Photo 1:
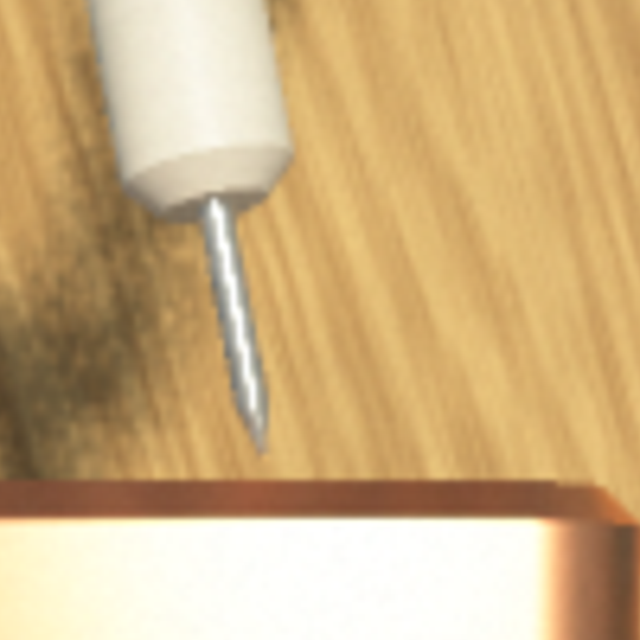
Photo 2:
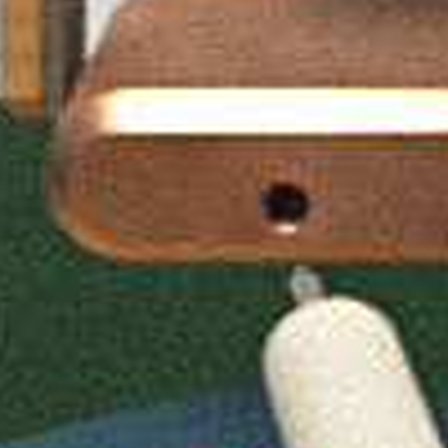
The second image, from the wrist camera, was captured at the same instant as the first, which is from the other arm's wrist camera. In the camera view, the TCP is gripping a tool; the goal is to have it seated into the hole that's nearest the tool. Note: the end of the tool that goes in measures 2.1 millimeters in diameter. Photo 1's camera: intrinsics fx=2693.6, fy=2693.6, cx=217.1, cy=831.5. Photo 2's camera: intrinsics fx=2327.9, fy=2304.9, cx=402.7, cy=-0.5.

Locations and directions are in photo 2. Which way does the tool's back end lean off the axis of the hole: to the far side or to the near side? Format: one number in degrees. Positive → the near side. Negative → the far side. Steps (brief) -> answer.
Tip at [298, 267]
30 mm back along its center line: [360, 443]
If it were straight, that would be at [280, 419]
The difference has a component of 18.1 px to the far side
At about 12.87 px/mm, that's 18.1 / 12.87 = 1.4 mm
Its back end leans asin(1.4 / 30) = 3° that way, so its tip points to the near side
Answer: -3
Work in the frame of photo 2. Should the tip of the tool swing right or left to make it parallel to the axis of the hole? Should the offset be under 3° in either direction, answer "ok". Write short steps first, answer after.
Tip at [298, 267]
30 mm back along its center line: [360, 443]
If it were straight, that would be at [280, 419]
The difference has a component of 83.2 px right
At about 14.09 px/mm, that's 83.2 / 14.09 = 5.9 mm
Its back end leans asin(5.9 / 30) = 11° that way, so its tip points left
Answer: Right
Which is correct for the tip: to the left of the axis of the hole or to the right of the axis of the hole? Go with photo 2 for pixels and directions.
Right
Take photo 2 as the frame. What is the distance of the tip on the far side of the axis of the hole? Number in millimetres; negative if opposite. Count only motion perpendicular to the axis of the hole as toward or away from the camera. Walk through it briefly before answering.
Photo 2: tip at [298, 267], hole at [285, 205]
Photo 1: tip at [262, 456], hole at [284, 490]
Let g be the gap along the axis, d the offset away from photo 2's camera, and s the offset to the right in photo 2
s ≈ 1.8 mm
In photo 2 it looks 4.9 mm out along the axis: 0.34 g + 0.94 d - 0.01 s = 4.9
In photo 1 it looks 2.1 mm out along the axis: 1.0 g - 0.08 d - 0.01 s = 2.1
Solving: g = 2.5 mm, d = 4.3 mm
Answer: 4.3
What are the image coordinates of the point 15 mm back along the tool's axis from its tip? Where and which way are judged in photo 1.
[215, 209]
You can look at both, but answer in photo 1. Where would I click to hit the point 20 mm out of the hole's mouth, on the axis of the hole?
[284, 140]
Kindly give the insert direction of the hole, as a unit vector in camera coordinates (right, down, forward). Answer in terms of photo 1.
[0.00, 1.00, 0.05]
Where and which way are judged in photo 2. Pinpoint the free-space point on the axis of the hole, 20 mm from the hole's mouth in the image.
[272, 294]
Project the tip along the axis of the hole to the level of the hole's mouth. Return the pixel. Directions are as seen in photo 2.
[299, 256]
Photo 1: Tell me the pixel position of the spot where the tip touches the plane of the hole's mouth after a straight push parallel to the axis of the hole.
[262, 497]
